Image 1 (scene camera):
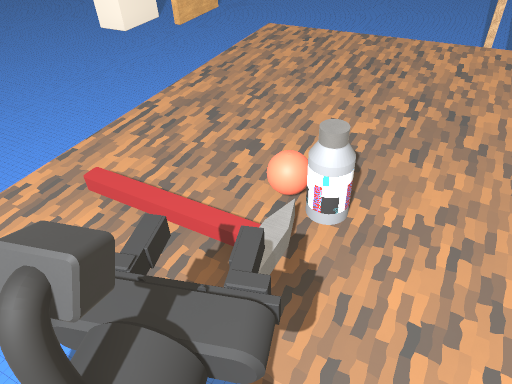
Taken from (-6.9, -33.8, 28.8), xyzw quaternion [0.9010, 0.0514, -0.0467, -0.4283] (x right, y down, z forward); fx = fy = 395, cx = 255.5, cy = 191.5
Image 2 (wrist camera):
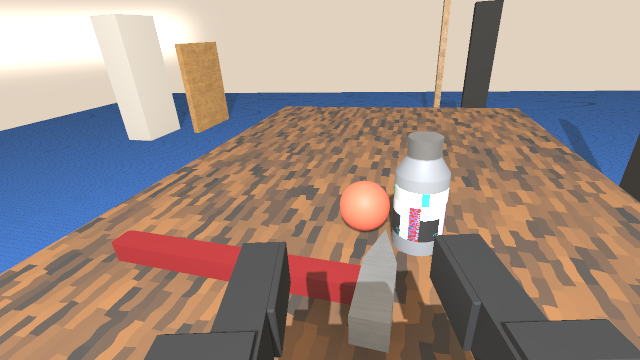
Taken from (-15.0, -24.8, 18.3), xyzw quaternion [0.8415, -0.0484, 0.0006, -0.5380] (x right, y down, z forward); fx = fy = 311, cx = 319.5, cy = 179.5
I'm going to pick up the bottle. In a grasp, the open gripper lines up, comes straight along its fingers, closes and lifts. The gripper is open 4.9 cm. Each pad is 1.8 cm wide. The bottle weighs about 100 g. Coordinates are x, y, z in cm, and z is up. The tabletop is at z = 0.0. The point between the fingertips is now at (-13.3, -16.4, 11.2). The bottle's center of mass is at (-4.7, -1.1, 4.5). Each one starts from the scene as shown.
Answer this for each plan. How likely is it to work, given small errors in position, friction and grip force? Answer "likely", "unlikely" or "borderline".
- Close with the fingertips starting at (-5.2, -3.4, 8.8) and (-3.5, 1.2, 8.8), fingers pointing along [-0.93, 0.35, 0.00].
borderline
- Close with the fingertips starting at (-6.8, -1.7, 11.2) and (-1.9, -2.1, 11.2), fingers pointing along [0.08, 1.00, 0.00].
unlikely
